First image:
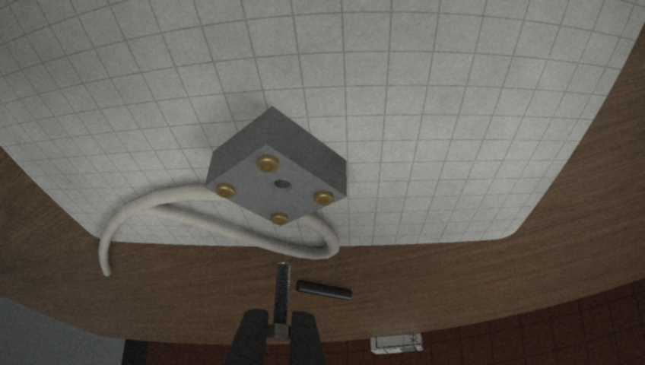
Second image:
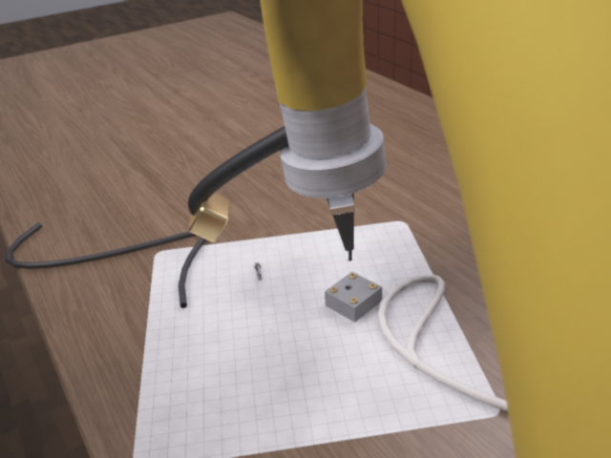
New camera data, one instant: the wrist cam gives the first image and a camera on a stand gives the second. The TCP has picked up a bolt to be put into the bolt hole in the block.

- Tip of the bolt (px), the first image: (283, 264)
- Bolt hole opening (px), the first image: (281, 186)
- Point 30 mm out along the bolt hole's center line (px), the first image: (273, 273)
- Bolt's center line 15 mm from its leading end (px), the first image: (280, 314)
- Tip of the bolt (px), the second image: (349, 260)
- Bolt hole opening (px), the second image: (348, 287)
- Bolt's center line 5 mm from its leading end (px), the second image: (349, 255)
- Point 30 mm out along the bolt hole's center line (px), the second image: (347, 258)
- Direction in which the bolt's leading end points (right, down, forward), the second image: [0.06, 0.83, 0.55]
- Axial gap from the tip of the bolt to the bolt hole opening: 26.2 mm
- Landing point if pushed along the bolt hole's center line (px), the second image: (350, 285)
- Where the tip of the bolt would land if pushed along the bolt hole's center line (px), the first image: (289, 189)

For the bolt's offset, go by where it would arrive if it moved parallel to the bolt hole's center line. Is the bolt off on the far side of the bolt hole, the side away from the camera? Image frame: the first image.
Yes

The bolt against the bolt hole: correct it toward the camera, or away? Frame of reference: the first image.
toward the camera

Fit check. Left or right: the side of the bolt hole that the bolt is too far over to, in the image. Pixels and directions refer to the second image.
Right

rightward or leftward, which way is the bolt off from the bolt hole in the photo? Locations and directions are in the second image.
rightward
